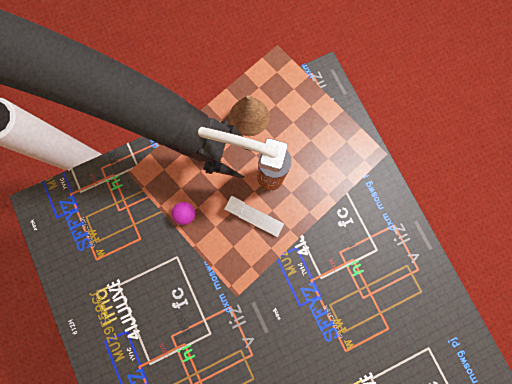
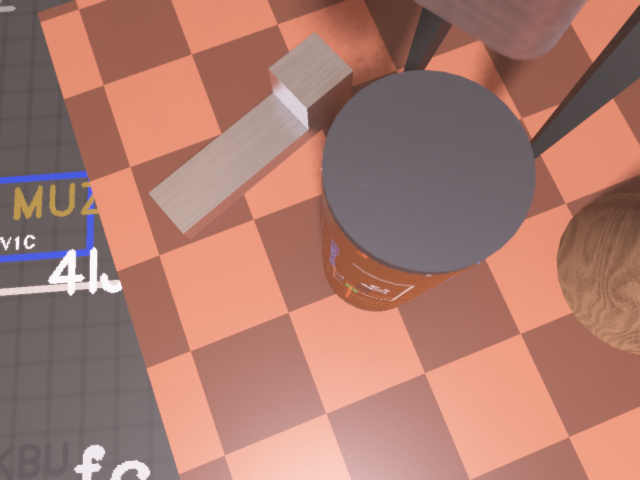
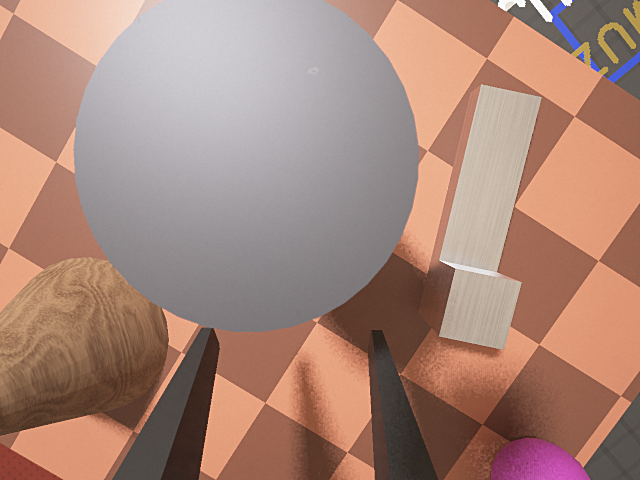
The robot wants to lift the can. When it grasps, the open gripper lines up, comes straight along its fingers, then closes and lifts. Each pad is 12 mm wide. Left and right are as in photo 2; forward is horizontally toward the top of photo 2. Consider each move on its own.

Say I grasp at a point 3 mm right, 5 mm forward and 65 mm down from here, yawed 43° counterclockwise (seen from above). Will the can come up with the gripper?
No

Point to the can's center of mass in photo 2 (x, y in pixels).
(392, 229)

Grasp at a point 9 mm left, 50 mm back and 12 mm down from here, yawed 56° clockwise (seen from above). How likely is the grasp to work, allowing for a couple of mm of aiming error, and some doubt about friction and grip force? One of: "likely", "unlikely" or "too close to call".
unlikely

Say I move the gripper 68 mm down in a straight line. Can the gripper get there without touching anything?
No.

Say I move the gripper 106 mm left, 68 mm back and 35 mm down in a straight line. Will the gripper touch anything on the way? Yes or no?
Yes

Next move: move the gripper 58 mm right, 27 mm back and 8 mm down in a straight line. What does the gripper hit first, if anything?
Nothing
